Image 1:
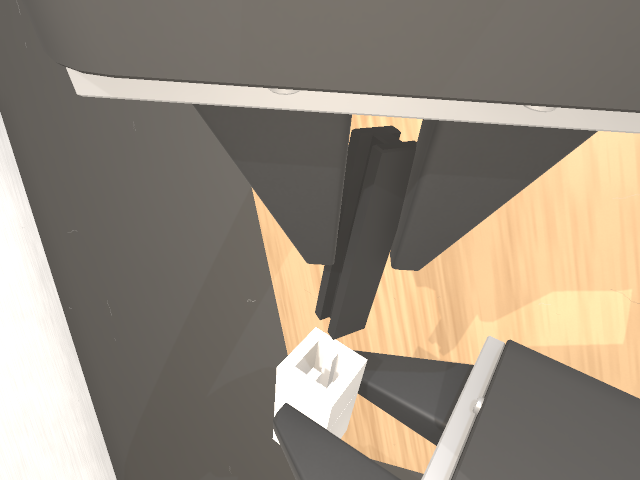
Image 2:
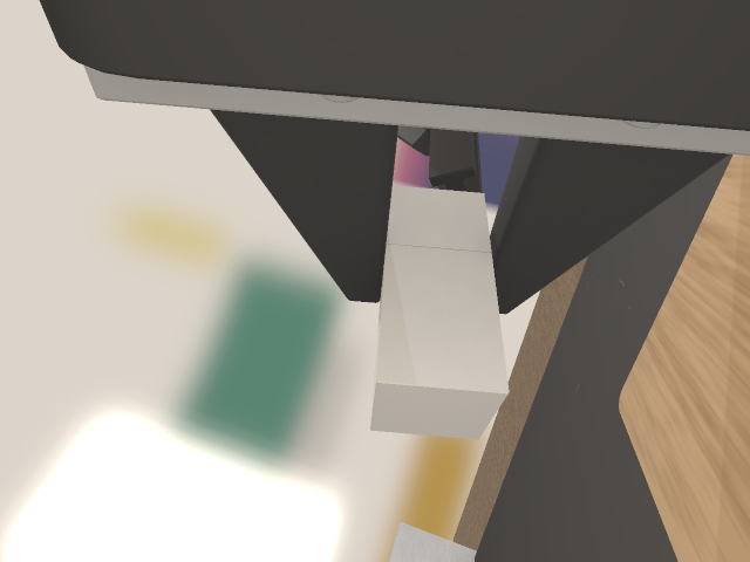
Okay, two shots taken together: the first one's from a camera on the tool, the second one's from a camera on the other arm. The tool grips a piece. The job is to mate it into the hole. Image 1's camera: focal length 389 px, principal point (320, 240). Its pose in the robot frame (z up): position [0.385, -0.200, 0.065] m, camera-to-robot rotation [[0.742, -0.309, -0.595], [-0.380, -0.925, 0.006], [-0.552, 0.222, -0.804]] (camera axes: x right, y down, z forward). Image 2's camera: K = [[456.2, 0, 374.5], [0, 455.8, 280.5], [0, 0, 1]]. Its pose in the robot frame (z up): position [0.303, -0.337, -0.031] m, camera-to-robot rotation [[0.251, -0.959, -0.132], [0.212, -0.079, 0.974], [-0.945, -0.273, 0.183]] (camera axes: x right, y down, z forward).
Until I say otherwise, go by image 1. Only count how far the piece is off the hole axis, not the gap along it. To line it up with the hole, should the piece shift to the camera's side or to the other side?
the camera's side
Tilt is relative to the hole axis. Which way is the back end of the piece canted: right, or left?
It's canted right.
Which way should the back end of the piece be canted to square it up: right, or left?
It should be canted left.
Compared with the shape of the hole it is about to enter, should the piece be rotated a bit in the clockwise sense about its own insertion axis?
No
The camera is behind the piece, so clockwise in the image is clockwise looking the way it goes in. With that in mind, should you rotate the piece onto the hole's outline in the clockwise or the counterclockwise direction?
Rotate it in the counterclockwise direction.
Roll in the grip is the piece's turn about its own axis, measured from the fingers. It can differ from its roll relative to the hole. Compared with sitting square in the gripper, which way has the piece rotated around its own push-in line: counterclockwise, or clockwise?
It has rotated counterclockwise, by 31.0 degrees.
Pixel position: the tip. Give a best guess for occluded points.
(339, 321)
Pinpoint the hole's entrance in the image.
(323, 362)
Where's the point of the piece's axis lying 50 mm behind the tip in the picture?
(379, 167)
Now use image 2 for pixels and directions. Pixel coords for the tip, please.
(456, 189)
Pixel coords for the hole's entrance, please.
(430, 221)
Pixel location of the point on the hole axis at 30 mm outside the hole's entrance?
(429, 143)
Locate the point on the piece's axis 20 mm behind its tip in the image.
(455, 139)
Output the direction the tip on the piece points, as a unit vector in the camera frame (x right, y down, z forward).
[-0.09, 0.80, -0.60]
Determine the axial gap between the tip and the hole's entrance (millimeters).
12.4 mm
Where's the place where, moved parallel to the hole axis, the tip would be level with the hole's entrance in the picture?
(458, 225)
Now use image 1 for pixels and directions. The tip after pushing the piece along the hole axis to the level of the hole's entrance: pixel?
(333, 347)
